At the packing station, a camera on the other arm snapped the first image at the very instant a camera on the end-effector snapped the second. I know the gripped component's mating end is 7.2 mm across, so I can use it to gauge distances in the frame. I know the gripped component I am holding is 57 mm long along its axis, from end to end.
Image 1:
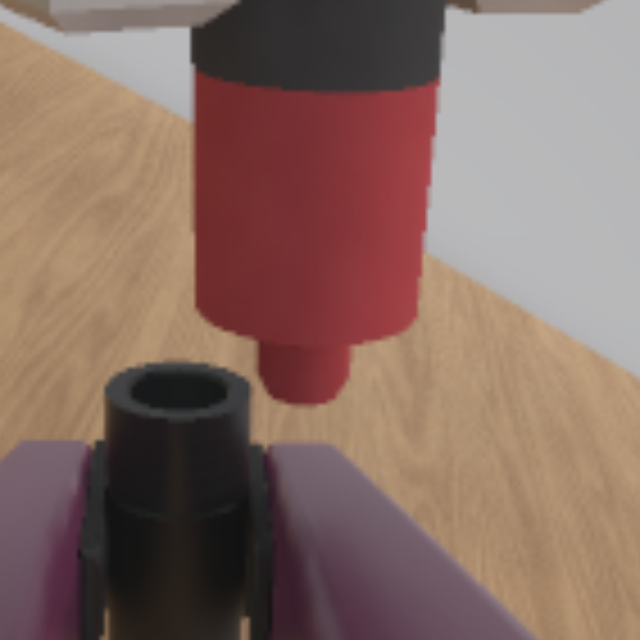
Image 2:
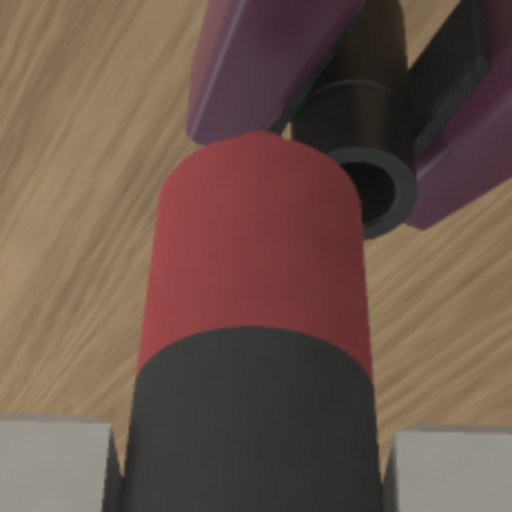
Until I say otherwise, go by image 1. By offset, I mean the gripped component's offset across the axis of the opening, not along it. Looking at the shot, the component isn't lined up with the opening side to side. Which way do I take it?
Left
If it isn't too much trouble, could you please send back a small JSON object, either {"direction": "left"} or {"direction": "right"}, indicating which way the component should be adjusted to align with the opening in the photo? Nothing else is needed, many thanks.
{"direction": "left"}
